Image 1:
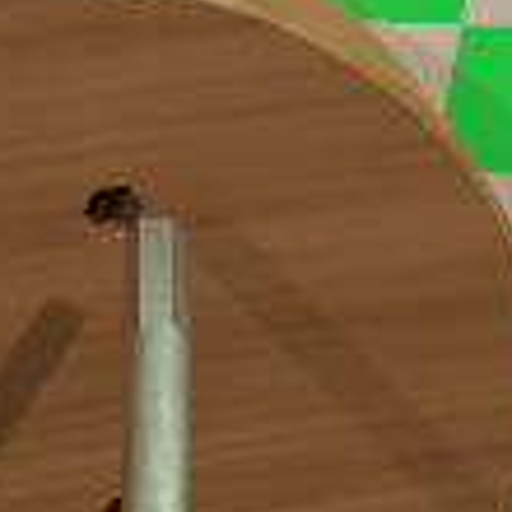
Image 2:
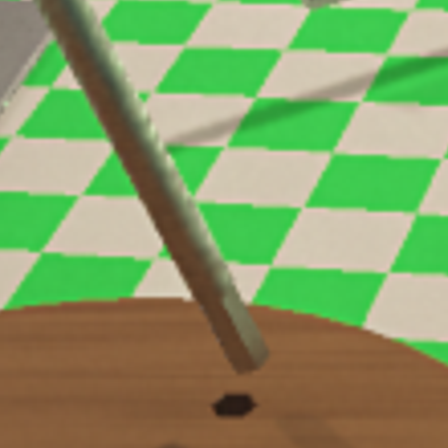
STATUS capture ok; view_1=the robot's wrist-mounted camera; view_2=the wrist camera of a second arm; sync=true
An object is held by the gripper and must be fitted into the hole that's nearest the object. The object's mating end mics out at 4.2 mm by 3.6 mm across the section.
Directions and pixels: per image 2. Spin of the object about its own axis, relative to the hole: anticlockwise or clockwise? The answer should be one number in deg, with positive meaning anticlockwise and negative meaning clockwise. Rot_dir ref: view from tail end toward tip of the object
0

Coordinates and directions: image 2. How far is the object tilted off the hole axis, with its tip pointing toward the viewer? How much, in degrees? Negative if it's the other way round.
-12

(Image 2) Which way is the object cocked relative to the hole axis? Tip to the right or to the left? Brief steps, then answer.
Tip at (251, 360)
30 mm back along its center line: (130, 132)
If it were straight, that would be at (219, 74)
The difference has a component of 94.2 px to the left
At about 11.37 px/mm, that's 94.2 / 11.37 = 8.3 mm
Its tail end leans asin(8.3 / 30) = 16° that way, so its tip points to the right
Answer: Right

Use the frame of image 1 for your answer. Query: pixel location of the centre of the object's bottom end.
(155, 232)

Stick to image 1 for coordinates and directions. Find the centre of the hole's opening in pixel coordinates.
(113, 212)

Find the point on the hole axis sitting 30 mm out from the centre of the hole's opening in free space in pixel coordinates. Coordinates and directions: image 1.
(220, 468)

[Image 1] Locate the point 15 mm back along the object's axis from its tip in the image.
(155, 402)

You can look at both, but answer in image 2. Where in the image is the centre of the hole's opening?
(233, 405)

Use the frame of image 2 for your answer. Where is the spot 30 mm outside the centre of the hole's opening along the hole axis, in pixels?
(201, 123)

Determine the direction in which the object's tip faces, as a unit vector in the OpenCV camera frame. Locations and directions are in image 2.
[0.29, 0.72, 0.63]

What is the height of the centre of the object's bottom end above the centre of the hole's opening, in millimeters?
4.5

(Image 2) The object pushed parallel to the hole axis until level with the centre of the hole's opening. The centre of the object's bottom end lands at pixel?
(255, 401)

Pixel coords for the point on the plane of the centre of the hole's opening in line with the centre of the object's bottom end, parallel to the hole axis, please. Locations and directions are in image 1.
(140, 200)

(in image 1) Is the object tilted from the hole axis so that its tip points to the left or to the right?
Right

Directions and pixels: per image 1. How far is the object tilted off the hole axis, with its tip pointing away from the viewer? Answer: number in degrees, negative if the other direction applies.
-10

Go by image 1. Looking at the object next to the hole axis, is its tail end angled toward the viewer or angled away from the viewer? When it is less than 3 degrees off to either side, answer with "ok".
Away
